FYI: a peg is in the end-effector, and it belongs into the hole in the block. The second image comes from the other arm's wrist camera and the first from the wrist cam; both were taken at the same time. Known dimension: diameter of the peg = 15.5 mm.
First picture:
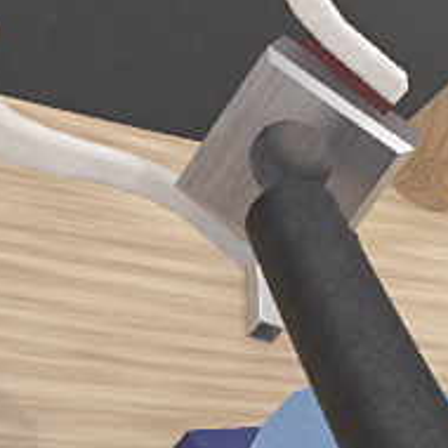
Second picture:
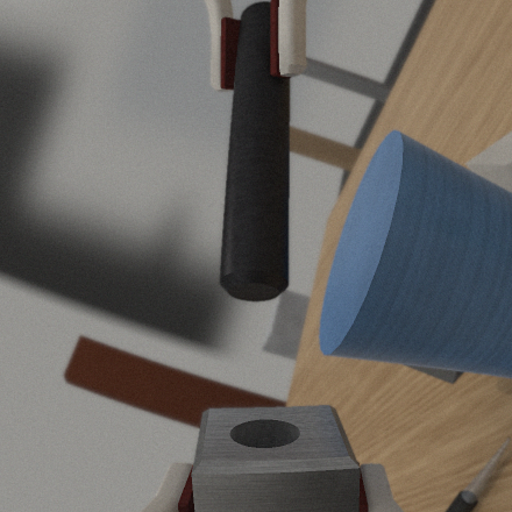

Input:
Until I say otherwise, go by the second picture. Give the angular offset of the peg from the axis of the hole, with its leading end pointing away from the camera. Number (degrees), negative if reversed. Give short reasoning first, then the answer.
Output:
If it were straight, the peg would be seen about 80° from end-on
It's seen about 111° from end-on
Its rear end leans 111 - 80 = 31° further from the camera, so its leading end points nearer to the camera
=> -31
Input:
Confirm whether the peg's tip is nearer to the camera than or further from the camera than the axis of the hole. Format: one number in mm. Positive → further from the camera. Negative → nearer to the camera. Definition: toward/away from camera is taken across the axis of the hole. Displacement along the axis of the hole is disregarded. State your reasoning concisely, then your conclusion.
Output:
The second picture: leading end at (253, 292), hole at (265, 433)
The first picture: leading end at (288, 212), hole at (290, 160)
Let g be the gap along the axis, d the offset away from the second picture's camera, and s the offset to the right in the second picture
s ≈ -1.7 mm
In the second picture it looks 30.7 mm out along the axis: 0.91 g + 0.41 d = 30.7
In the first picture it looks 4.8 mm across the axis (right is positive): 1.0 d + 0.01 s = 4.8
Solving: g = 31.6 mm, d = 4.8 mm
=> 4.8
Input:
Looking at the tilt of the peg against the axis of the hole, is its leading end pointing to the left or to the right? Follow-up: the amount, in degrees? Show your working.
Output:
Leading end at (253, 292)
50 mm back along its center line: (260, 113)
If it were straight, that would be at (251, 65)
The difference has a component of 9.2 px to the right
At about 4.14 px/mm, that's 9.2 / 4.14 = 2.2 mm
Its rear end leans asin(2.2 / 50) = 3° that way, so its leading end points to the left
=> 3° left
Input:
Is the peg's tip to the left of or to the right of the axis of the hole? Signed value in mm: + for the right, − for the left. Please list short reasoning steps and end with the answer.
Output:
Leading end at (253, 292), hole at (265, 433)
Gap along the axis ≈ 31.5 mm
Pushed straight in, it lands at (257, 424)
Its miss has a component of 7.5 px to the left
Scale that way ≈ 4.39 px/mm
Offset = 7.5 / 4.39 = 1.7 mm
=> -1.7
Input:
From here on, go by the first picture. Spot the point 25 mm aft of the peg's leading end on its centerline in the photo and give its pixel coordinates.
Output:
(335, 308)
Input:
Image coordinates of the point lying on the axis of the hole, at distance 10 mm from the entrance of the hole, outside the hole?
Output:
(281, 173)
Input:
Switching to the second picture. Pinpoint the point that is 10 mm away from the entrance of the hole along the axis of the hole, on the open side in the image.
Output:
(263, 392)
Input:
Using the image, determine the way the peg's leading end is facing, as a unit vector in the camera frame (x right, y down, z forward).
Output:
[0.00, 0.87, -0.49]
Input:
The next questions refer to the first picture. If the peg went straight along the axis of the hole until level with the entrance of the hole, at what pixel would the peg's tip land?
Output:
(315, 168)
